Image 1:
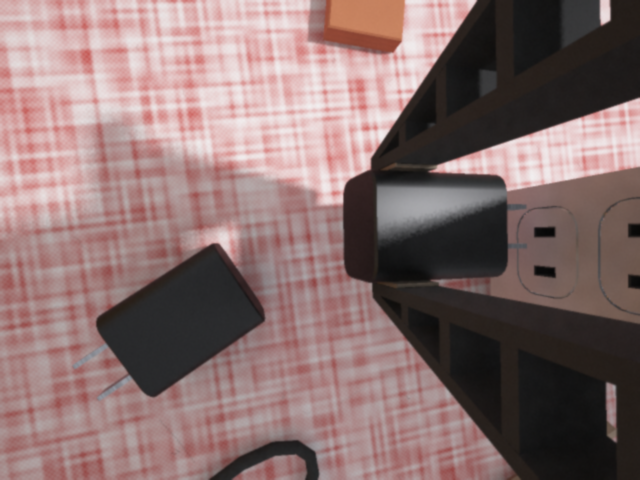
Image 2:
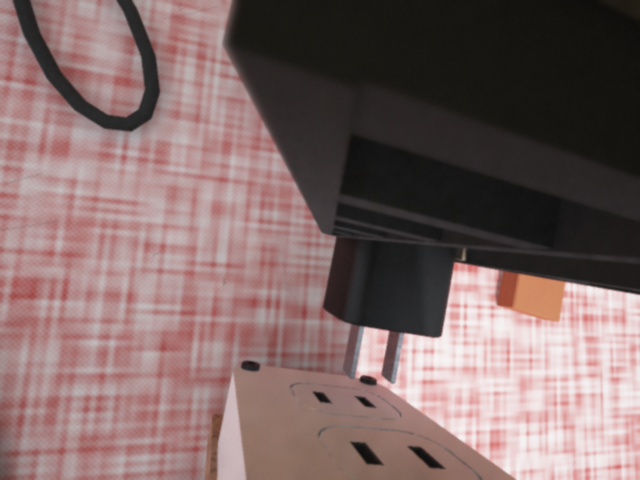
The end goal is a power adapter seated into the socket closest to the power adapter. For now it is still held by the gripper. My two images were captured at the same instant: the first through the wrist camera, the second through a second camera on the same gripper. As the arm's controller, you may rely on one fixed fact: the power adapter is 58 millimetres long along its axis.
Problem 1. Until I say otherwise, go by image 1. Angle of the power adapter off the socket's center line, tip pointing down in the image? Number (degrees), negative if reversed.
0
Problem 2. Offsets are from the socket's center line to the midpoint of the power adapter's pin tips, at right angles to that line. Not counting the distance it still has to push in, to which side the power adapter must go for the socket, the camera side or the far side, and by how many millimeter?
To the camera side, 4 mm.
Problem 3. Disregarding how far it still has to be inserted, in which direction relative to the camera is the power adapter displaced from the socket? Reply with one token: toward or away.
away
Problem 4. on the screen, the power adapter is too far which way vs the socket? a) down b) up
b
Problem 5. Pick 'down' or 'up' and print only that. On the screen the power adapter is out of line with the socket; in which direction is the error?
up
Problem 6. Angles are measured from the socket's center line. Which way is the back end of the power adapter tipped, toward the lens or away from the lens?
Toward the lens
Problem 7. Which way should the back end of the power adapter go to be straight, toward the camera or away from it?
Away from the camera, by 4°.
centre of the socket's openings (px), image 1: [544, 251]
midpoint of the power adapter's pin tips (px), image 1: [519, 226]
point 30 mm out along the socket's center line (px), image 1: [459, 253]
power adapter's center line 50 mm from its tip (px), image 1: [380, 227]
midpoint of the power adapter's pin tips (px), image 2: [368, 377]
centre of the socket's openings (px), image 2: [343, 399]
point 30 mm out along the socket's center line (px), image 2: [361, 290]
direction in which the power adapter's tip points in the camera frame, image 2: [-0.20, 0.98, -0.06]
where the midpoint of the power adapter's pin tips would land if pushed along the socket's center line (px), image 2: [365, 397]
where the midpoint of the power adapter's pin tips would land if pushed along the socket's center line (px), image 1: [534, 226]
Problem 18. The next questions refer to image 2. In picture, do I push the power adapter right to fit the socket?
No
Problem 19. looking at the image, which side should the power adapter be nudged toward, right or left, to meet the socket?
left
